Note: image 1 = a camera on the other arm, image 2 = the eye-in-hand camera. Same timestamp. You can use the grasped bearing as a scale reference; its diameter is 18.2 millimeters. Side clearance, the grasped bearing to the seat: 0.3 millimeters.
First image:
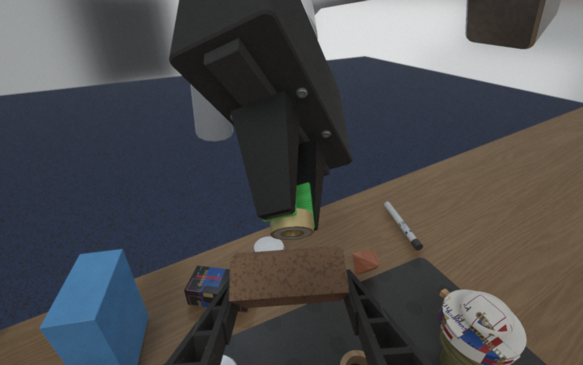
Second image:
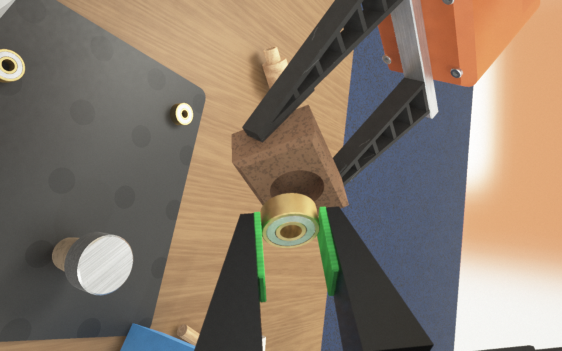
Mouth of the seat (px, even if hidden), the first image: x=287, y=257
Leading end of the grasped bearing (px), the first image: x=292, y=233
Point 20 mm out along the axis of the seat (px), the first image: x=284, y=209
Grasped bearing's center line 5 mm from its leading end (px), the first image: x=291, y=222
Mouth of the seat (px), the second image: x=297, y=189
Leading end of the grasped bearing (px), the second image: x=288, y=212
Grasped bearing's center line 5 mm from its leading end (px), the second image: x=289, y=224
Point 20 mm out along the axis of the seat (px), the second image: x=304, y=237
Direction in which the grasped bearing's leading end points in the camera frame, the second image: [-0.10, -0.71, 0.70]
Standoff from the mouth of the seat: 10 mm
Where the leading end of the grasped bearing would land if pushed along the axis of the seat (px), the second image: x=285, y=188
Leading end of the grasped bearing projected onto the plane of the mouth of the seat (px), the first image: x=293, y=258

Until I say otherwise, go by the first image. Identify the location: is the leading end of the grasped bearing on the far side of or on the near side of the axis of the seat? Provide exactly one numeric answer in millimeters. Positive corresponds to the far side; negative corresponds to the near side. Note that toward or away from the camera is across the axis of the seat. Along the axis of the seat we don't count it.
3

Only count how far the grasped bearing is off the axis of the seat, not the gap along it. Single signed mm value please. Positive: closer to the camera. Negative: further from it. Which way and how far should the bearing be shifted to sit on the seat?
3

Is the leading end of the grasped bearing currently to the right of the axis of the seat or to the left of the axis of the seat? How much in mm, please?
3 mm right

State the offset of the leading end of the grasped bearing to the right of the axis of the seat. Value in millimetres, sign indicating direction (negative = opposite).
3

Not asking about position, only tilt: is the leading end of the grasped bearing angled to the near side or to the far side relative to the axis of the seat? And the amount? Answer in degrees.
0°
